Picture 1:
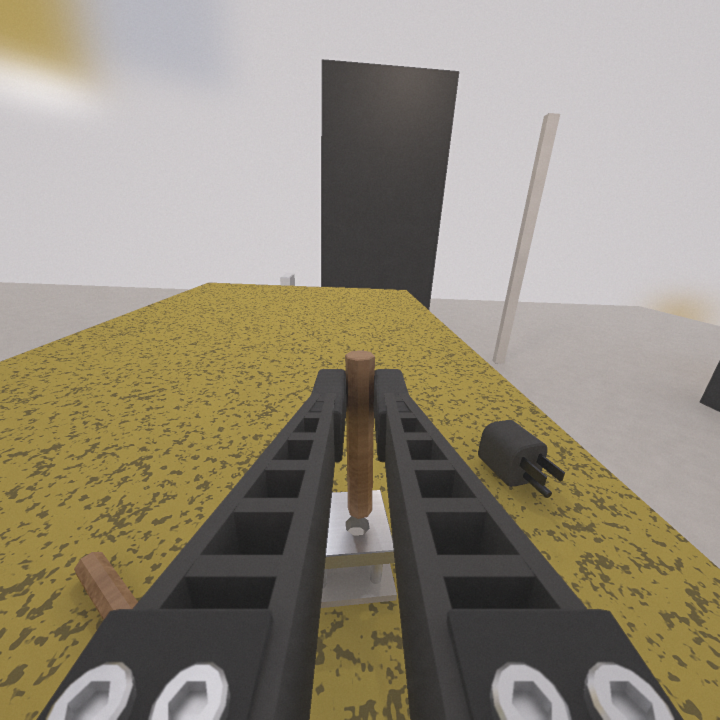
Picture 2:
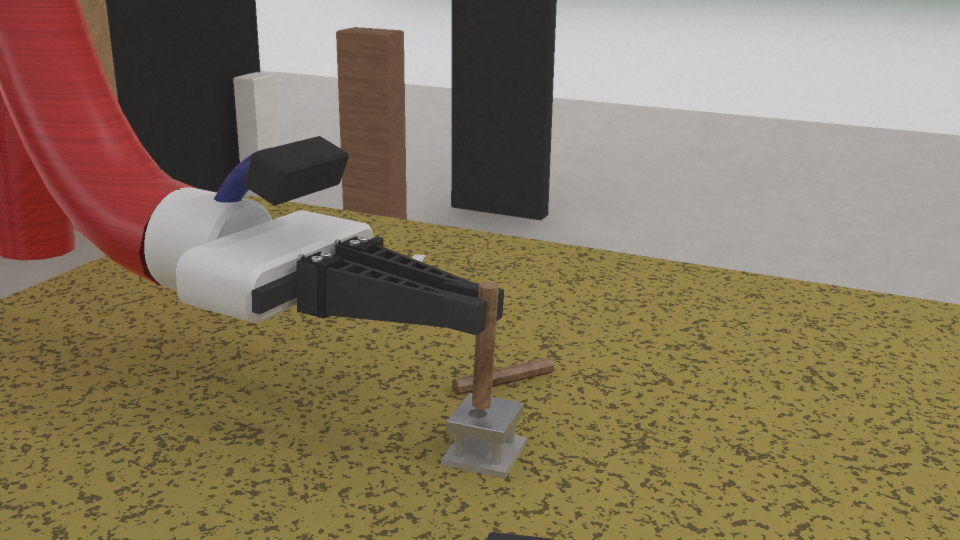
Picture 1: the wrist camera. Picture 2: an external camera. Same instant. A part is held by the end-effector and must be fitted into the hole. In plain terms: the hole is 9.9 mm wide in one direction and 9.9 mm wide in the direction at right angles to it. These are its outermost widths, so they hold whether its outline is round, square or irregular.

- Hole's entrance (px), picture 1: (357, 525)
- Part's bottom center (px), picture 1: (359, 509)
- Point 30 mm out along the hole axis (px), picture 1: (360, 467)
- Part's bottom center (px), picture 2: (481, 405)
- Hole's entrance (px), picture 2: (477, 413)
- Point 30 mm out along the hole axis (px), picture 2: (478, 363)
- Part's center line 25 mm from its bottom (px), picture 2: (483, 363)
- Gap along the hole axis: 6 mm
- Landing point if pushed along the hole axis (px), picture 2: (481, 415)
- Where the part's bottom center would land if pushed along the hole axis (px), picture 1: (359, 520)
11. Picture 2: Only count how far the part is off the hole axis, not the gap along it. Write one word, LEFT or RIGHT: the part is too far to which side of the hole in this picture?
RIGHT
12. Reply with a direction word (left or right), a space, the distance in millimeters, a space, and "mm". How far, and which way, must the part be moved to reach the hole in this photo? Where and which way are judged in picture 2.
left 2 mm
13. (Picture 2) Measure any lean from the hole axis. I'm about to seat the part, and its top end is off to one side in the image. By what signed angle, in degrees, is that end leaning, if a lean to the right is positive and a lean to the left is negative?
2°
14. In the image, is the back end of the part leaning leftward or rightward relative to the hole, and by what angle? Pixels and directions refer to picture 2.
Rightward, 2°
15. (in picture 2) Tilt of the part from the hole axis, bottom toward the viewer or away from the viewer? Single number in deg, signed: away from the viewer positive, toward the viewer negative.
-2
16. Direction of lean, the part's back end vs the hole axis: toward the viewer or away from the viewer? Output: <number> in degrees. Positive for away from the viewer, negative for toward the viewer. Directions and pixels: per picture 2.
2
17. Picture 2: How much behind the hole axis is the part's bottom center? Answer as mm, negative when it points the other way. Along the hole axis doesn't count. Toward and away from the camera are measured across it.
-2
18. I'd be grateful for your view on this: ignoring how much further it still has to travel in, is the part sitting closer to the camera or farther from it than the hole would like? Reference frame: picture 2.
closer
